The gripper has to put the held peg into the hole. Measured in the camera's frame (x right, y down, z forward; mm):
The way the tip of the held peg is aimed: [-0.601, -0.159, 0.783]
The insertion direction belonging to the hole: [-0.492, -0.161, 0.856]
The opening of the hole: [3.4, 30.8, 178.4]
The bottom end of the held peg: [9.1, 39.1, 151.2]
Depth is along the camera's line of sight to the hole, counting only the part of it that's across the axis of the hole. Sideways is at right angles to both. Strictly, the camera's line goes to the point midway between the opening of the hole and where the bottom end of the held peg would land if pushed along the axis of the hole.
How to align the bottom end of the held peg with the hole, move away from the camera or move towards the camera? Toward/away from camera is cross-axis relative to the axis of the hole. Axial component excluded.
away
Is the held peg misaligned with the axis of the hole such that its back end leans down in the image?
no
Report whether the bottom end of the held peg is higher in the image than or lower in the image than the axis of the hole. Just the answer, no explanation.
lower
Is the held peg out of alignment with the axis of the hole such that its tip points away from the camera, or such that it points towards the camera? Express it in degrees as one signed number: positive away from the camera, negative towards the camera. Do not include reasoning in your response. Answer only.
-6
